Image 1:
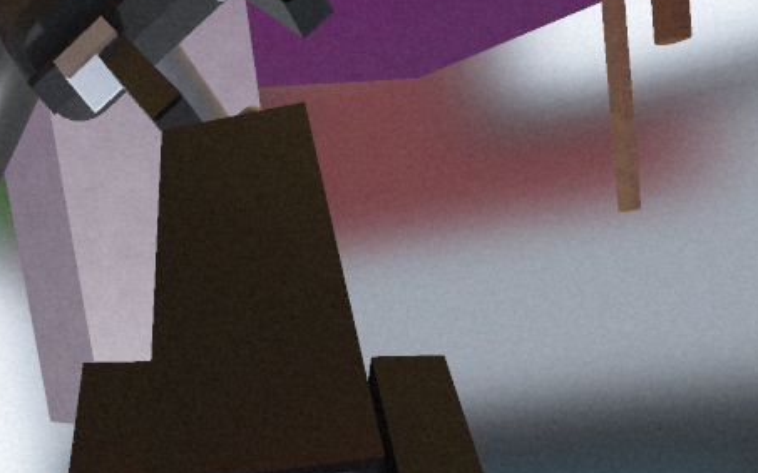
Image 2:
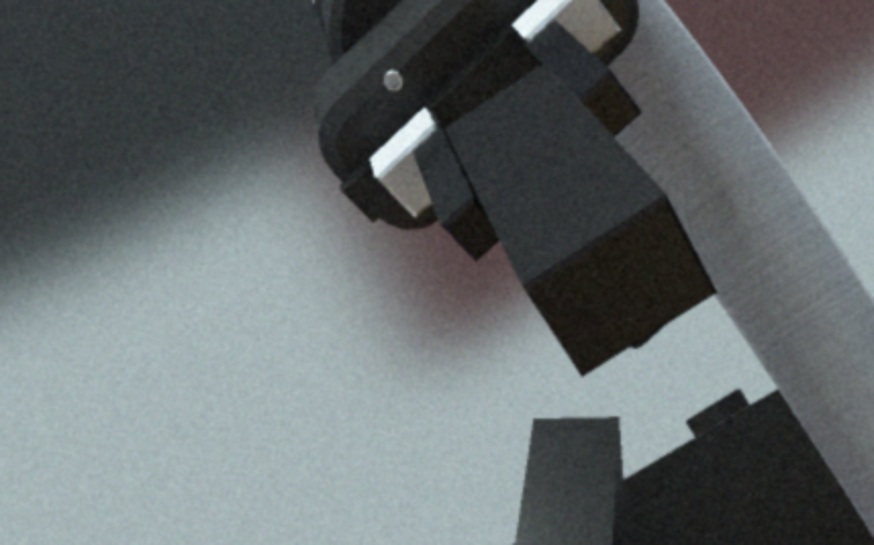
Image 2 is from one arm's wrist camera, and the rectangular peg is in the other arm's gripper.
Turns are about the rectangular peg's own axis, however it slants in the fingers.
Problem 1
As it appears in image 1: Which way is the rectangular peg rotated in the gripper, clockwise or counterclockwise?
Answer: counterclockwise
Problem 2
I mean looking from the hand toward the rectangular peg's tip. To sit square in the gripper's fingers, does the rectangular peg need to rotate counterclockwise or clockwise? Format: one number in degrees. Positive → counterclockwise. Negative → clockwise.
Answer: -10
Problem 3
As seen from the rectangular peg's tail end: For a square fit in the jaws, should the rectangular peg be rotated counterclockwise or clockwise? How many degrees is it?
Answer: clockwise, 10°
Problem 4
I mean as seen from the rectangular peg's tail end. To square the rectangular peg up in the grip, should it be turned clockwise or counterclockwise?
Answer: clockwise
